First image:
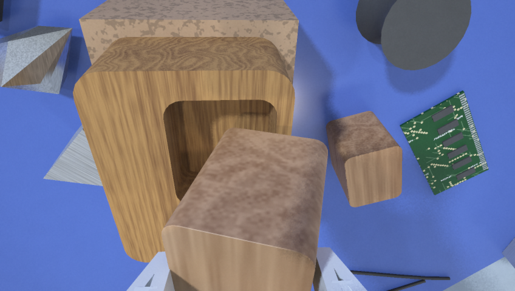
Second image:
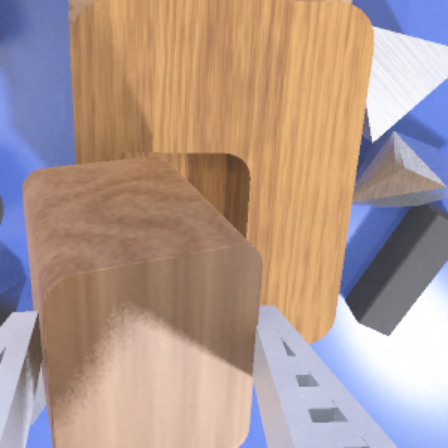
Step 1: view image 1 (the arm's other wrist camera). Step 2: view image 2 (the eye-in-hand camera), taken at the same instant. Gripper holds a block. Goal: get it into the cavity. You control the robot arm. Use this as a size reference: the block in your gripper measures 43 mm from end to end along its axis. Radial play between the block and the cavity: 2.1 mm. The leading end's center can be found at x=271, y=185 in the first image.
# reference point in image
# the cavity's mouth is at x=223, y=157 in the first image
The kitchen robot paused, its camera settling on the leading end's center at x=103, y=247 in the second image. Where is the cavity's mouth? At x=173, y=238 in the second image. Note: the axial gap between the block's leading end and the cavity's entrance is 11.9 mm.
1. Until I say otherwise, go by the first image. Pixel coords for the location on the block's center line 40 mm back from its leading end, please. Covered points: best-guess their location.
x=239, y=287

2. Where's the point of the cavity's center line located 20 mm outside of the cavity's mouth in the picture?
x=222, y=195

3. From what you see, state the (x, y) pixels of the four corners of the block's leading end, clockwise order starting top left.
x=222, y=125, x=330, y=141, x=313, y=236, x=227, y=219

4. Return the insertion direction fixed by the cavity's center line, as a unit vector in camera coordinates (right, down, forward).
[-0.09, -0.57, 0.81]

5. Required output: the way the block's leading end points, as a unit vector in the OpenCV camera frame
[0.24, -0.54, 0.81]

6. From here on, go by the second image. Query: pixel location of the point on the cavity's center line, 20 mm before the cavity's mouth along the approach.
x=175, y=281

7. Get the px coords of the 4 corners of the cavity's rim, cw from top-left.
x=97, y=151, x=252, y=153, x=240, y=315, x=102, y=314

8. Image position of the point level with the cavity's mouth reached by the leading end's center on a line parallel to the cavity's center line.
x=108, y=224

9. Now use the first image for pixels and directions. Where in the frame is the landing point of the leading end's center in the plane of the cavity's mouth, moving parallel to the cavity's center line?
x=267, y=164

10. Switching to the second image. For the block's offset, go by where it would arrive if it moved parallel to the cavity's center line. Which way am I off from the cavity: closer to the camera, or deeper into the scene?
Closer to the camera.

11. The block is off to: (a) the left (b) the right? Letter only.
a

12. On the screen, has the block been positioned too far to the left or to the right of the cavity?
It has been positioned too far to the left.

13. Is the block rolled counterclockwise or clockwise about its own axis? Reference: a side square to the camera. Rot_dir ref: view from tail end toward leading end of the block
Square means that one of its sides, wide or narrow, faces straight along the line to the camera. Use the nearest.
Clockwise

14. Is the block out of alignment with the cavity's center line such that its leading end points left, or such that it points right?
Left

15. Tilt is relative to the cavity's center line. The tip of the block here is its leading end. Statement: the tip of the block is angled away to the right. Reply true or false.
false
